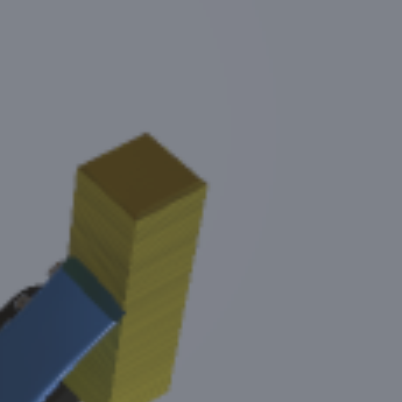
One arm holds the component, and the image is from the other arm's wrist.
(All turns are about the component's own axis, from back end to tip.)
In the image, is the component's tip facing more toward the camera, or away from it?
Toward
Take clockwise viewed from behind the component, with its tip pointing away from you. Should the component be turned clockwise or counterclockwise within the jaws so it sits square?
Clockwise
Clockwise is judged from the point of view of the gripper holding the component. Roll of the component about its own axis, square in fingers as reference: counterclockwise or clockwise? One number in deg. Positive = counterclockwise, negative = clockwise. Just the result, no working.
+14
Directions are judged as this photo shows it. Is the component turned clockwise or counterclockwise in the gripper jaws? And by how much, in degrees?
Clockwise, 14°
